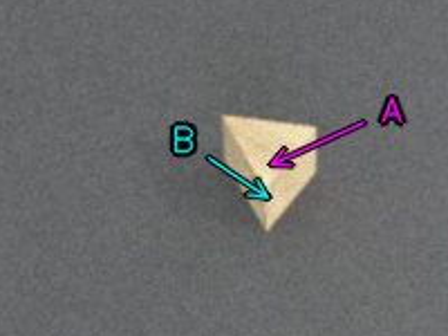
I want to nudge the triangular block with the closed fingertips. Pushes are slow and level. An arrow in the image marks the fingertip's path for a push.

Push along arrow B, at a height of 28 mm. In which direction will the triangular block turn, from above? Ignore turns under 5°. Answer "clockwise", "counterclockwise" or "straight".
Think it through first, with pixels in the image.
The push goes from (208, 158) to (267, 197).
In the image, it goes mostly right.
The center of mass is at (268, 165). Projected to the push's height, it's at (268, 153).
The push's line passes below the center of mass.
Pushing right, below the center of mass, turns it counterclockwise.
Answer: counterclockwise
